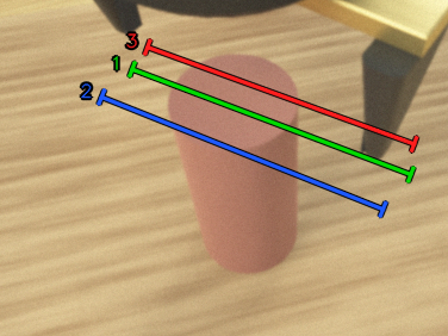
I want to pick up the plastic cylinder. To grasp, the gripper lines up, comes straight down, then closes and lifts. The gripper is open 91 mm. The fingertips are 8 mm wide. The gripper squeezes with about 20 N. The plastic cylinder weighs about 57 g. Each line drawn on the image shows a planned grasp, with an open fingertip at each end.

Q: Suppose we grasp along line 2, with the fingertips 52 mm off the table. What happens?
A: It's held firmly, and lifts cleanly.
